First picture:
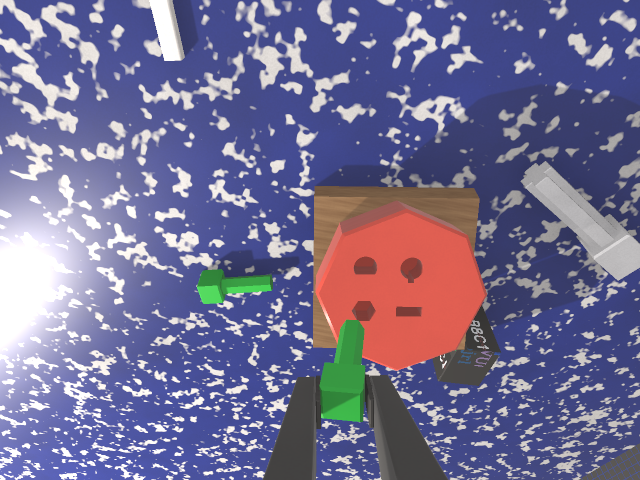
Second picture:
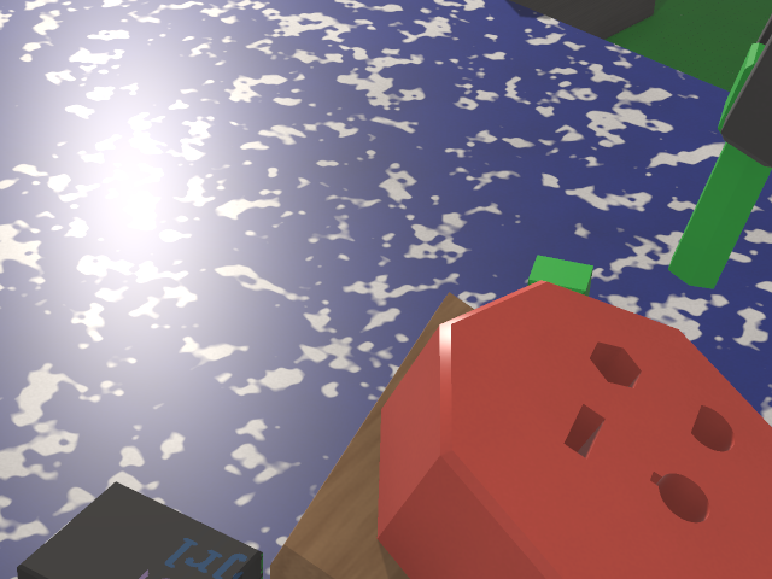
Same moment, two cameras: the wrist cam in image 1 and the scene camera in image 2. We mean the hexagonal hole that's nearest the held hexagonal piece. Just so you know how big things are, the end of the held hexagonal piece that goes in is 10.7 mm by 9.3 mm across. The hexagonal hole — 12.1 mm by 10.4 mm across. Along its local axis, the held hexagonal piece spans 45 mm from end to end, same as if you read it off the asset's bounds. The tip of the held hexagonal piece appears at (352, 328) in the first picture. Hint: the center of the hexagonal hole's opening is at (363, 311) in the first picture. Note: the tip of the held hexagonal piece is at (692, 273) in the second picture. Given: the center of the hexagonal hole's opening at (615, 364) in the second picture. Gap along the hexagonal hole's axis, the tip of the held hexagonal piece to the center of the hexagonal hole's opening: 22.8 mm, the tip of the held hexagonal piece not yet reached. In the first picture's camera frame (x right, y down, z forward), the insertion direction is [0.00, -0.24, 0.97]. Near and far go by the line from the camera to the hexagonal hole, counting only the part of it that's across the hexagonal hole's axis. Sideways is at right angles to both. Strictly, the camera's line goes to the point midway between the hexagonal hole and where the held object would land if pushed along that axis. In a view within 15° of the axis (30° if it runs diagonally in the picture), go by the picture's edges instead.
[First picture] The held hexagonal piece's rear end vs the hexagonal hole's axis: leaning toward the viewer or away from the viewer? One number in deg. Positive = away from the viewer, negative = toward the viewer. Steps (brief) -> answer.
Leading end at (352, 328)
30 mm back along its center line: (345, 376)
If it were straight, that would be at (358, 364)
The difference has a component of 11.6 px away from the viewer
At about 2.41 px/mm, that's 11.6 / 2.41 = 4.8 mm
Its rear end leans asin(4.8 / 30) = 9° that way, so its leading end points toward the viewer
Answer: +9

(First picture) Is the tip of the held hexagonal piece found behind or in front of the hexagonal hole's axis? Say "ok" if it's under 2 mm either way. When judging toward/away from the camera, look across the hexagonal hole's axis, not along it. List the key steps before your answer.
The first picture: leading end at (352, 328), hexagonal hole at (363, 311)
The second picture: leading end at (692, 273), hexagonal hole at (615, 364)
Let g be the gap along the axis, d the offset away from the first picture's camera, and s the offset to the right in the first picture
s ≈ -6.7 mm
In the first picture it looks 6.3 mm out along the axis: 0.4 g + 0.91 d + 0.04 s = 6.3
In the second picture it looks 22.7 mm out along the axis: 0.8 g - 0.22 d - 0.56 s = 22.7
Solving: g = 22.9 mm, d = -2.8 mm
Answer: In front
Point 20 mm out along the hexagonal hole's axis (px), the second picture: (669, 299)
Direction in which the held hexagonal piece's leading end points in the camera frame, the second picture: [-0.30, 0.82, 0.49]
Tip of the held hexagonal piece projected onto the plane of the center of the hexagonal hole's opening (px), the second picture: (630, 348)
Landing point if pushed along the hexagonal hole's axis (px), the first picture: (349, 308)
